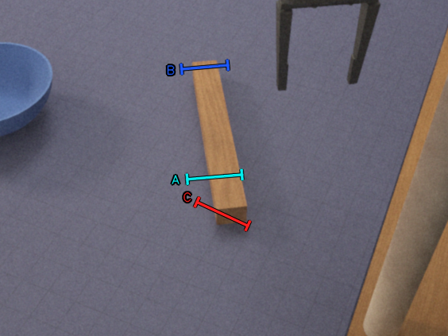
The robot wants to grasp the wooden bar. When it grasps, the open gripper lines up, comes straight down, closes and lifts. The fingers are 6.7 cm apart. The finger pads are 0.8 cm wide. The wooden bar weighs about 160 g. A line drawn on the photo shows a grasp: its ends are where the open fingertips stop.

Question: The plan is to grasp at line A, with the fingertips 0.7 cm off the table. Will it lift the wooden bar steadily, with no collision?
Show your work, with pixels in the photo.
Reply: Open fingertips: [187, 179] and [241, 174]
Way in: clear.
The fingers overlap it by 2.2 cm from their tips.
Width at the pads: 3.4 cm
Once gripped, the pads press on it head-on.
Weight: about 160 g
Center of mass: [216, 134], 6.6 cm horizontally from the middle of where it's gripped
The pads can hold that.
Answer: Yes
